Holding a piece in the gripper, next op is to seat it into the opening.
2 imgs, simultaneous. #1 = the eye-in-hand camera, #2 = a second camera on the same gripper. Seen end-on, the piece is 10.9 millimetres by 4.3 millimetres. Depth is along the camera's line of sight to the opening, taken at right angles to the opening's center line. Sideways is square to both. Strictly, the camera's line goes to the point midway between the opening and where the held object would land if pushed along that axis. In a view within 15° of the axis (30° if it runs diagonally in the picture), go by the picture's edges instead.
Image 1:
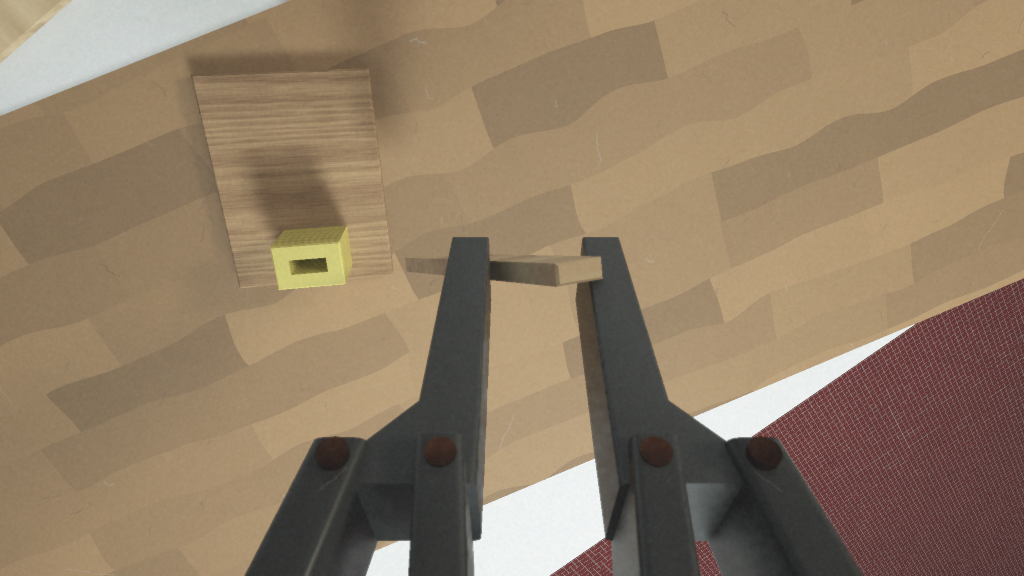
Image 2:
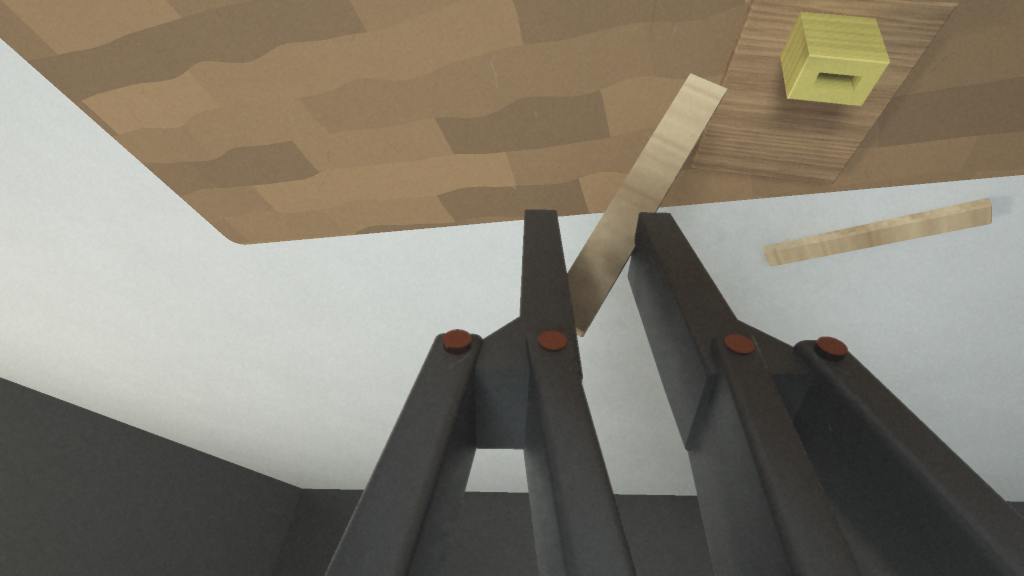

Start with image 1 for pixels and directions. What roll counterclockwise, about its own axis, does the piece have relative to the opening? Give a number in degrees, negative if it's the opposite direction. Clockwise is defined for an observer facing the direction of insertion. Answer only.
-2
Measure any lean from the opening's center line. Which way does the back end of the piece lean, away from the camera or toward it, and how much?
Toward the camera, 22 degrees.
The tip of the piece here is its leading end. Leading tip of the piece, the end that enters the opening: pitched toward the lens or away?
Away
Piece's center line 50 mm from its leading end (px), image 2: (622, 226)
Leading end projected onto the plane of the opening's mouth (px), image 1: (421, 255)
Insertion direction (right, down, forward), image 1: [-0.16, -0.35, 0.92]
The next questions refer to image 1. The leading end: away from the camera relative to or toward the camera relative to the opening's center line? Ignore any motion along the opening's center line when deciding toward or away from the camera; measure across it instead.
Toward
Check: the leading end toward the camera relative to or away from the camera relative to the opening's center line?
Toward
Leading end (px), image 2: (707, 85)
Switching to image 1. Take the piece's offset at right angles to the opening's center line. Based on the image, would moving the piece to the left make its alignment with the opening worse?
No
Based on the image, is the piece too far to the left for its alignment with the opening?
No
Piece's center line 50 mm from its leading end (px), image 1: (500, 266)
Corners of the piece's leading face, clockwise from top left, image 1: (405, 258), (435, 255), (436, 265), (407, 269)
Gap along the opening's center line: 7 mm
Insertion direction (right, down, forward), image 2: [0.17, -0.83, 0.54]
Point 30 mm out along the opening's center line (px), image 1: (288, 301)
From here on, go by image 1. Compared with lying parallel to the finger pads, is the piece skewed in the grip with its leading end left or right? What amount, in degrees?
Left, 31°
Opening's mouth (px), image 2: (836, 81)
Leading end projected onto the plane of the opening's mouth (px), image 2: (706, 70)
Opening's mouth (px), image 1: (308, 266)
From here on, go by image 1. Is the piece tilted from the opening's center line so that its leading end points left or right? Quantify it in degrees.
Left, 16°
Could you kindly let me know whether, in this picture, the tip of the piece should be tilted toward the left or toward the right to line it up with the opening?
The tip should be tilted toward the right.
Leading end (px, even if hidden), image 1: (421, 262)
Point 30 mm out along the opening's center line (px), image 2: (854, 157)
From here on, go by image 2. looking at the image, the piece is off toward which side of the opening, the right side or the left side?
the left side
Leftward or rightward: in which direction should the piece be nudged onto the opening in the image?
Rightward
